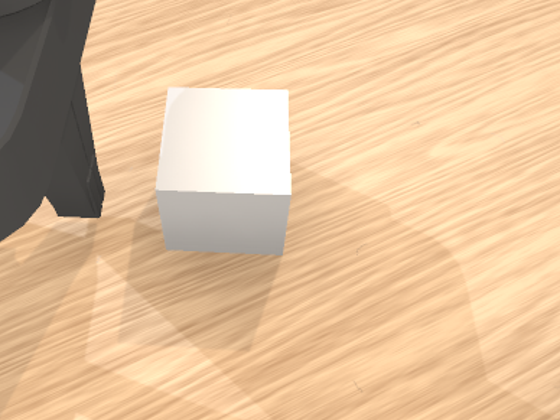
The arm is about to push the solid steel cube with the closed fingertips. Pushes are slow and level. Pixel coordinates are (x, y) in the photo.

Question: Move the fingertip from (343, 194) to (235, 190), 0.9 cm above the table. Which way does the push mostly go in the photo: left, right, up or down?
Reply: left

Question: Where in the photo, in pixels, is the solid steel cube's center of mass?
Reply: (225, 171)

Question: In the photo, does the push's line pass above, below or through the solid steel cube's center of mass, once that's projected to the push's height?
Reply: Through it

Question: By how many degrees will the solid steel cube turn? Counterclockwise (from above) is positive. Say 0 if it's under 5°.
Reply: 0
